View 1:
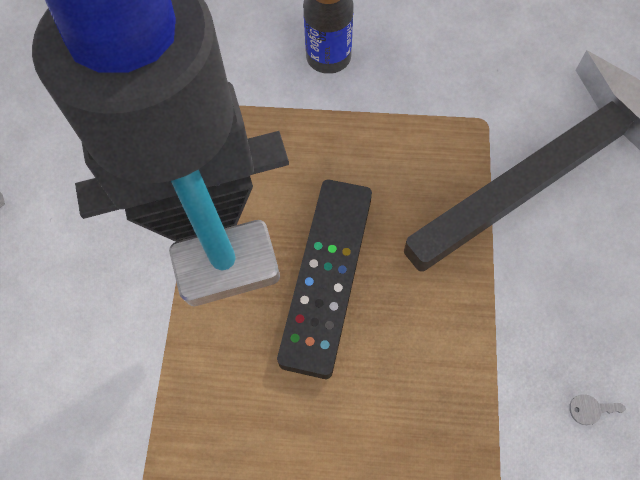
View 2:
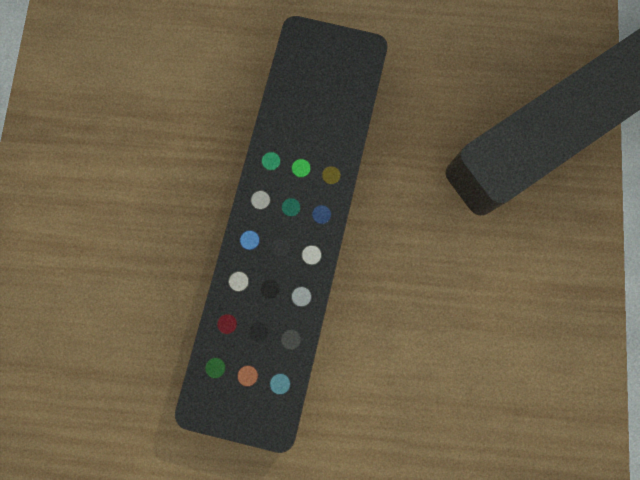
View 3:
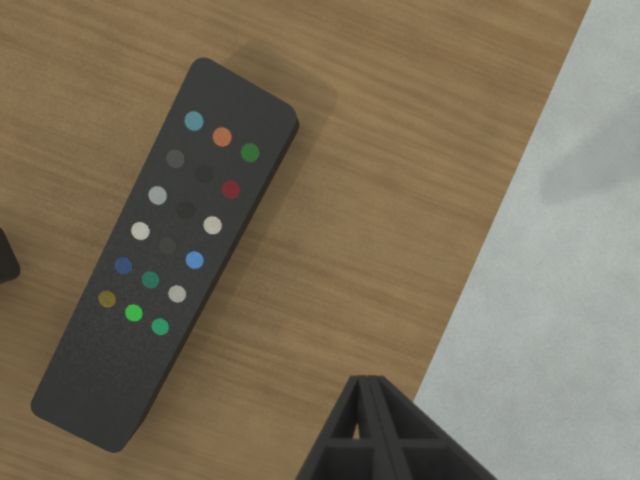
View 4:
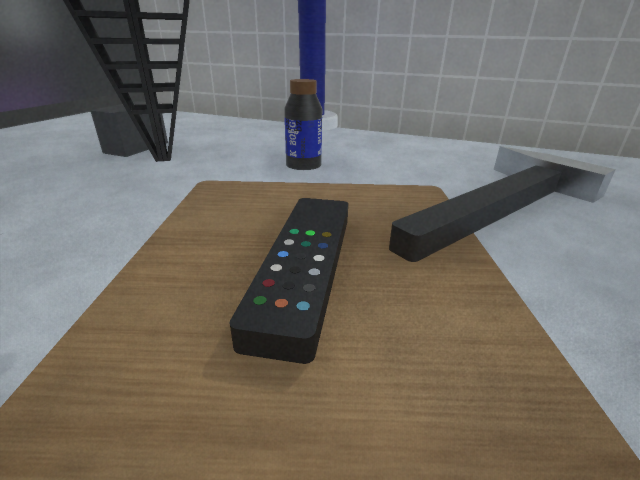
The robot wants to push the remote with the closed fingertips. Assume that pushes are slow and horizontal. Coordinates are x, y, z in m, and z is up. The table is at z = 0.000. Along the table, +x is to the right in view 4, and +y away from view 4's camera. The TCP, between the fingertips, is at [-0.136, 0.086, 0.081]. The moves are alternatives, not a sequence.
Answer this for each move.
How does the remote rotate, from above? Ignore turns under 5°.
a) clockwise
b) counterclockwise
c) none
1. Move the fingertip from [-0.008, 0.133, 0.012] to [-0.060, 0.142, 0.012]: b
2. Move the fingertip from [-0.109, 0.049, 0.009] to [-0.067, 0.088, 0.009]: b
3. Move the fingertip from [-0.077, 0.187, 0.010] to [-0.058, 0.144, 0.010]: a
